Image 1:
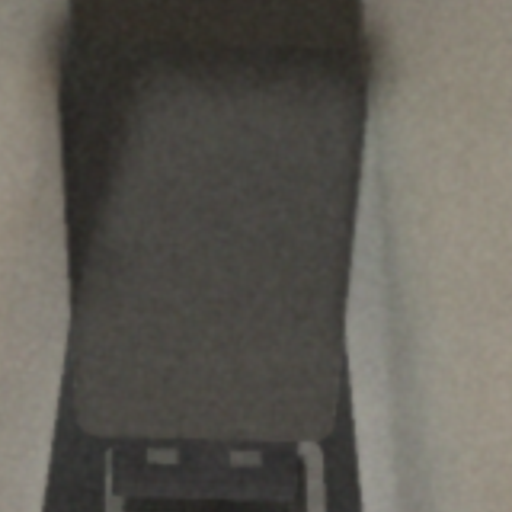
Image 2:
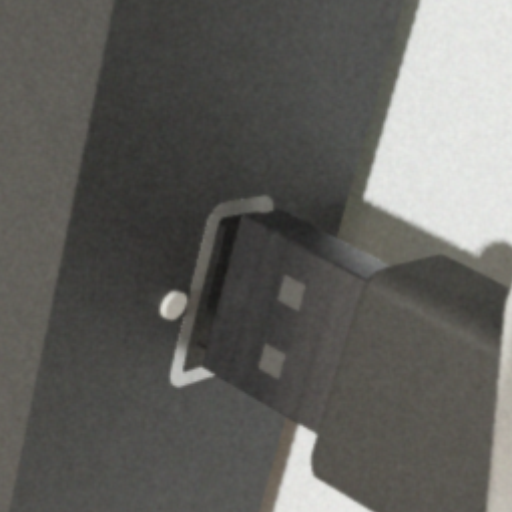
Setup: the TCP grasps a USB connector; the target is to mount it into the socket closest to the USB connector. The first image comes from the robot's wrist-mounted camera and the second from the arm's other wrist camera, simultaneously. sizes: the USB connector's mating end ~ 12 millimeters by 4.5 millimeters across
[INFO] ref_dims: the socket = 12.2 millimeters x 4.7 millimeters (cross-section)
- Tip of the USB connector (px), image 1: [203, 469]
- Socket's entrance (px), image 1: [215, 483]
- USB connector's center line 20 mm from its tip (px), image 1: [208, 301]
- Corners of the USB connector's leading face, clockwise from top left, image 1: [115, 436], [294, 441], [294, 503], [111, 498]
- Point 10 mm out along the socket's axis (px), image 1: [217, 405]
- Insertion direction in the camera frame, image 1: [-0.01, 0.71, 0.70]
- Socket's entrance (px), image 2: [221, 291]
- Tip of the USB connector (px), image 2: [239, 287]
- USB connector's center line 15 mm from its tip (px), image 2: [408, 380]
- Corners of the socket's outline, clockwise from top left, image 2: [219, 217], [263, 209], [224, 359], [180, 373]
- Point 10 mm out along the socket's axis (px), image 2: [331, 352]
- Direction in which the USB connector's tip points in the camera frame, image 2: [-0.84, -0.42, 0.35]
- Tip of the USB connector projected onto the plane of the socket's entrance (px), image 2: [227, 281]
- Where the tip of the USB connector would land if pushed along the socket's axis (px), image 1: [203, 478]
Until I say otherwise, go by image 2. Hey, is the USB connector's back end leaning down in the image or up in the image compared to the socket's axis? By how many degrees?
0 degrees
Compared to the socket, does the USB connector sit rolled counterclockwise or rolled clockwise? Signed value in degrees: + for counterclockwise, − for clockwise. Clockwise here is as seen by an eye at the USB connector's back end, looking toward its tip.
-1
